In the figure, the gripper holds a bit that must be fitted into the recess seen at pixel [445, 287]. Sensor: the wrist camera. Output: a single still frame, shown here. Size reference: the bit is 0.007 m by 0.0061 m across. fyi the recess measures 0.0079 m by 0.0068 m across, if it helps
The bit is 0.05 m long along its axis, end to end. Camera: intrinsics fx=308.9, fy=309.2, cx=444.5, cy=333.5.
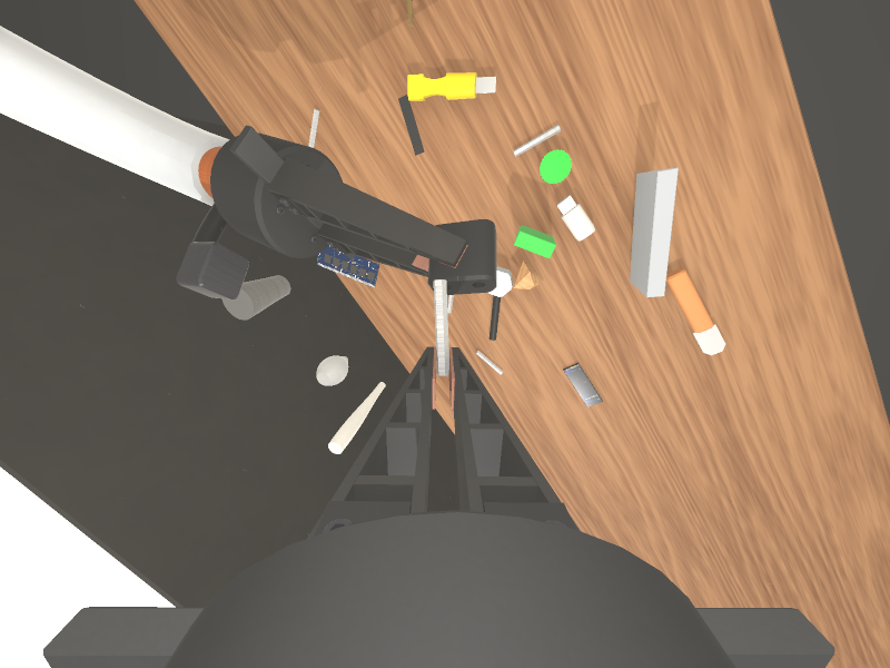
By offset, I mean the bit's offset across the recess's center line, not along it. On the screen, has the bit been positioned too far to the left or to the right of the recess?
It has been positioned too far to the left.

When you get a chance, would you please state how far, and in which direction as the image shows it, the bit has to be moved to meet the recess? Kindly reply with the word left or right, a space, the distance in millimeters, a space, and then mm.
right 3 mm

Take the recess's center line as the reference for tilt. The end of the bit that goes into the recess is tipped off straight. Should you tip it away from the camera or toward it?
away

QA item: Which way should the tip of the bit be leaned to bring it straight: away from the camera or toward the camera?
The tip should be leaned 18° away from the camera.

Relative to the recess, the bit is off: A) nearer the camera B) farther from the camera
A

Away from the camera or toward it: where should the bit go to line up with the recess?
Away from it

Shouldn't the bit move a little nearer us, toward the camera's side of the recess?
No

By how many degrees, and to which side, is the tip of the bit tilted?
5° to the left

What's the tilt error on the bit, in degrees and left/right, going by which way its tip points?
5° left
